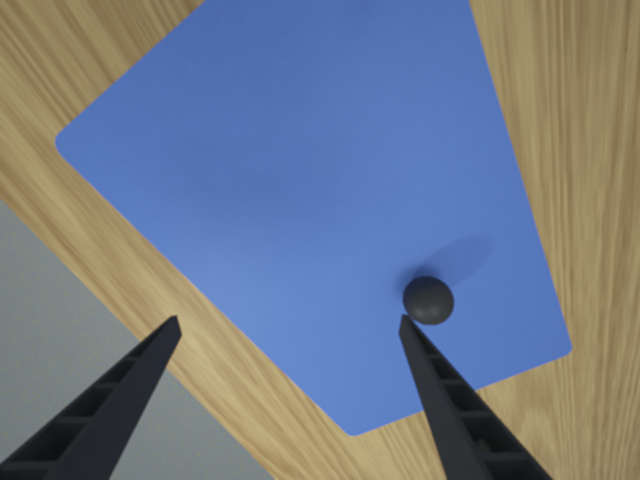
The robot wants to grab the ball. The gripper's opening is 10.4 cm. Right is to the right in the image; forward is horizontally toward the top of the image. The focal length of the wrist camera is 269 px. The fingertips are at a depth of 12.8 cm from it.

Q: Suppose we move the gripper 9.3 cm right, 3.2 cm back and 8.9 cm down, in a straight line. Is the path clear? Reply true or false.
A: true

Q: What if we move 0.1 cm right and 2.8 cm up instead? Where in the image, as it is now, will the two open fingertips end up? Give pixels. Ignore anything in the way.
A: (149, 379) and (423, 376)

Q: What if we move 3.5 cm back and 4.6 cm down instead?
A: (222, 316) and (374, 315)
